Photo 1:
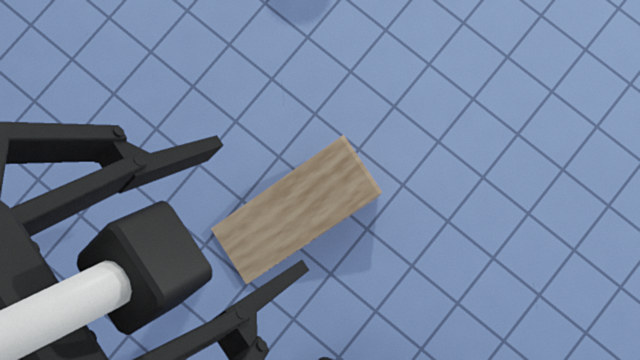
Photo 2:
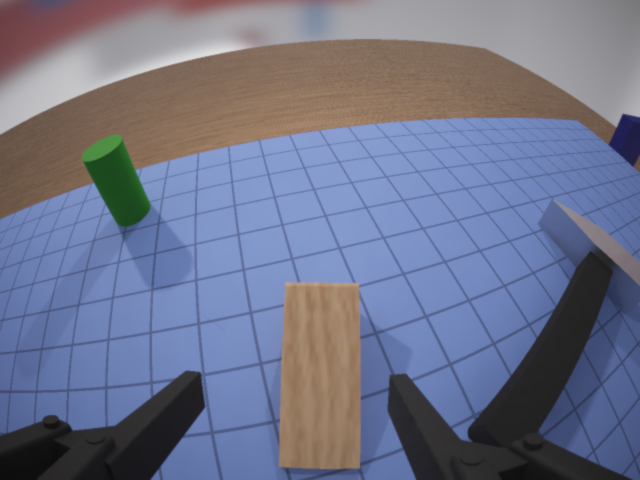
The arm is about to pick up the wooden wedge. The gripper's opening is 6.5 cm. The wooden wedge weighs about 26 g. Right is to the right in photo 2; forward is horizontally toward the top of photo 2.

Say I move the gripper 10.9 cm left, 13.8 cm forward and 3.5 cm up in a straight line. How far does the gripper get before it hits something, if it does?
All the way
